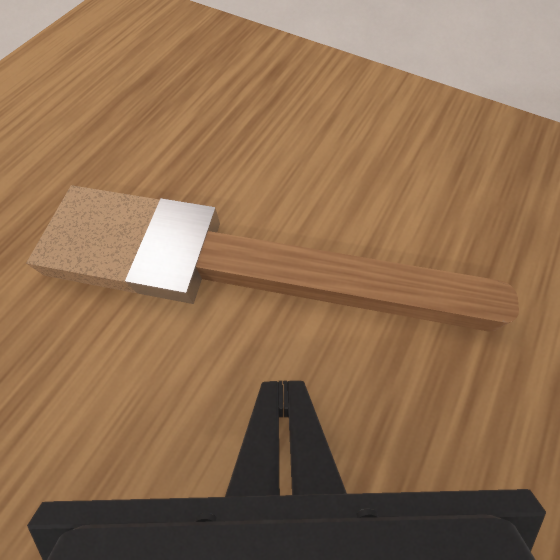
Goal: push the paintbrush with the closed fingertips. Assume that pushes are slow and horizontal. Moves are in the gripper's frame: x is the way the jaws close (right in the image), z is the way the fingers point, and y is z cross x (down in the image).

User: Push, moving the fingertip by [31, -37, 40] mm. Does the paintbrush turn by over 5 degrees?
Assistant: Yes

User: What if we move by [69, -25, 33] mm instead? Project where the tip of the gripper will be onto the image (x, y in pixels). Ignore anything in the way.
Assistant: [438, 285]

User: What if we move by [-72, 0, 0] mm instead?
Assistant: [91, 389]
